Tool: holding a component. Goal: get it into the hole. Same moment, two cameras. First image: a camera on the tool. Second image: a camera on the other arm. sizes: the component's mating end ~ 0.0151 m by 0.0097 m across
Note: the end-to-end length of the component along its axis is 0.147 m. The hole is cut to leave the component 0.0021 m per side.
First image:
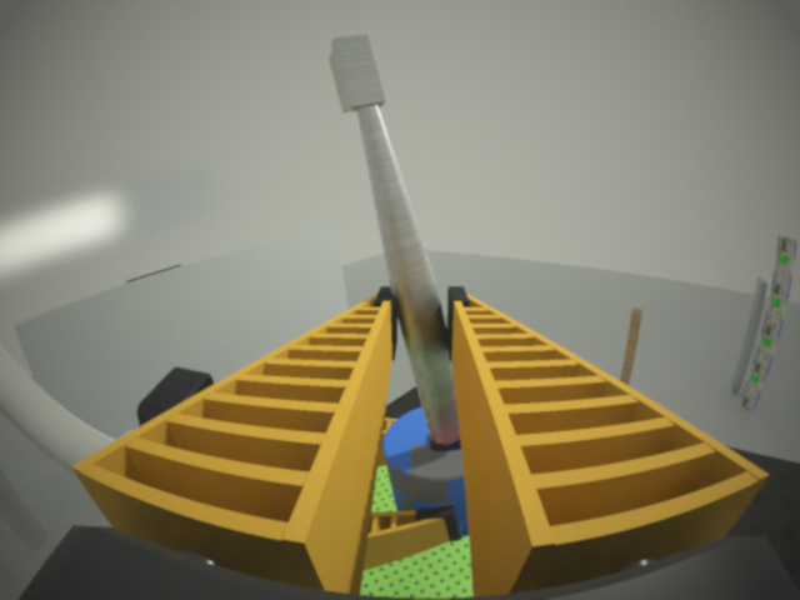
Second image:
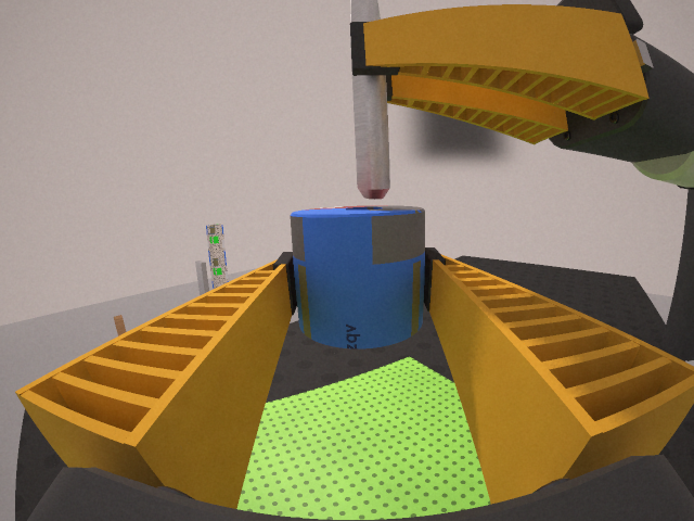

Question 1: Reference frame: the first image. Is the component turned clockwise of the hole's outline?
No.

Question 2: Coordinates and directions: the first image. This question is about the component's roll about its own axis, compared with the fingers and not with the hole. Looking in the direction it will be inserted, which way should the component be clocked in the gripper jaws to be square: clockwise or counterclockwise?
Clockwise

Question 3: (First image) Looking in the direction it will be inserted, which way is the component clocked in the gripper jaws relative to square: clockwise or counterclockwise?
Counterclockwise

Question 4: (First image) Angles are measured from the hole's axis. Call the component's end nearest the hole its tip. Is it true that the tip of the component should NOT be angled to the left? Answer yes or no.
no

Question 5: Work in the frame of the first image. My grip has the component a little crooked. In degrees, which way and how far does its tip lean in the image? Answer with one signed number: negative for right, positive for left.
-7°

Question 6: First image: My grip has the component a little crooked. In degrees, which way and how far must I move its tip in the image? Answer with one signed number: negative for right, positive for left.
7°

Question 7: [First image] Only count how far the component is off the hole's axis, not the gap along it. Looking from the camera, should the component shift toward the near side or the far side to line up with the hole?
Far side

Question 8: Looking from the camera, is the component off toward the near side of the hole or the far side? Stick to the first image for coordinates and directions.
Near side

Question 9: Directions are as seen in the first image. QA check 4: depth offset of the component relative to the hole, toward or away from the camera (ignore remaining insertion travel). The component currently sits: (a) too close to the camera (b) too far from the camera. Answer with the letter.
a

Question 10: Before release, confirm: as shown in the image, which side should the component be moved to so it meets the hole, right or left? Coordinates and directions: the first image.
Left

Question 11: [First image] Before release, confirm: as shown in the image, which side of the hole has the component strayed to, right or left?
Right

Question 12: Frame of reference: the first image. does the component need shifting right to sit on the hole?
no
